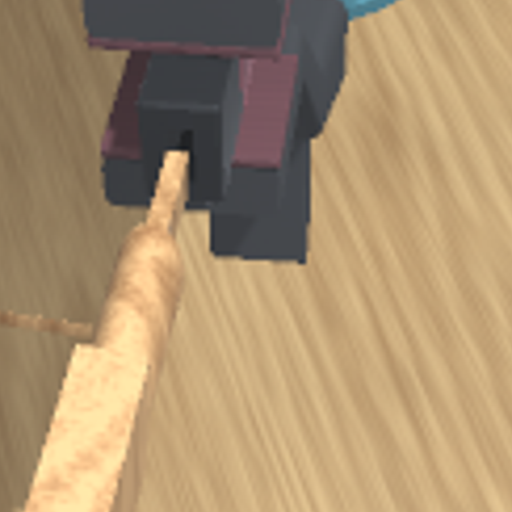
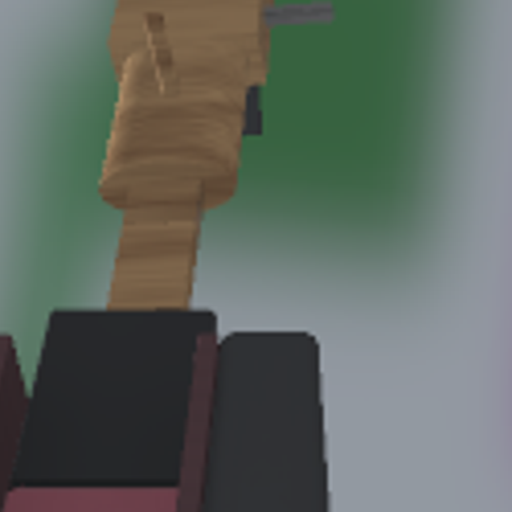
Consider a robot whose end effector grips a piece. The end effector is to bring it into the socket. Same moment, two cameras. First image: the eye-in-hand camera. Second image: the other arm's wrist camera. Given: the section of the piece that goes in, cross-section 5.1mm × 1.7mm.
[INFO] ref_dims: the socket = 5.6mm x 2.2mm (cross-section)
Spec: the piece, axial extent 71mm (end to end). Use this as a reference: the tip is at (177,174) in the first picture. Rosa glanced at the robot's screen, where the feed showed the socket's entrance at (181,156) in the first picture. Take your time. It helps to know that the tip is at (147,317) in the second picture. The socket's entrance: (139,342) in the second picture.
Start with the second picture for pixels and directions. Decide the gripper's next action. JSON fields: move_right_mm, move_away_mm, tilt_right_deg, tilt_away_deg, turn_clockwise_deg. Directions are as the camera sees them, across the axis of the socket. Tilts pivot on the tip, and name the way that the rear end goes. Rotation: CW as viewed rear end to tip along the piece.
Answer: {"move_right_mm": -0.2, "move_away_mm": 0.1, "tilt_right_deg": 0, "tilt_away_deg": 1, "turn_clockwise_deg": -5}
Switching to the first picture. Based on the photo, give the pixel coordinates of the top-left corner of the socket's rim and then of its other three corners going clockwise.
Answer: (166,128), (192,130), (195,183), (169,181)
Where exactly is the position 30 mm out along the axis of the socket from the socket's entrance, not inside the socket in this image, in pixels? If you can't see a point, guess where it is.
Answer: (115,420)
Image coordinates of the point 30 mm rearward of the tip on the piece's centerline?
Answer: (102,445)
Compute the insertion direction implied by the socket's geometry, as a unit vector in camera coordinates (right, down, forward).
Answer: [0.11, -0.75, 0.65]
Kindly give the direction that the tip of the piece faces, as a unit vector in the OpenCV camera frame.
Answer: [0.13, -0.75, 0.65]
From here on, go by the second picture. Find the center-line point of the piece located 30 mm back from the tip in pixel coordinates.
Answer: (192,36)
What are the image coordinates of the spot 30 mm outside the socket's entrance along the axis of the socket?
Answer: (187,57)
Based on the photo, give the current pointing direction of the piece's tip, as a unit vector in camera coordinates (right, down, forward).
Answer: [0.00, 0.67, -0.74]
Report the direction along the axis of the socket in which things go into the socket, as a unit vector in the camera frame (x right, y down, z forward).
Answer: [0.00, 0.66, -0.75]
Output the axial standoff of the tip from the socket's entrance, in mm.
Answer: 2 mm
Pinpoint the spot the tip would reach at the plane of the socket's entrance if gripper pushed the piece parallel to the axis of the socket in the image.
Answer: (142,342)
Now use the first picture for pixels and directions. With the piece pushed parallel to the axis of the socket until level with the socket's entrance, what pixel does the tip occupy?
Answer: (181,158)
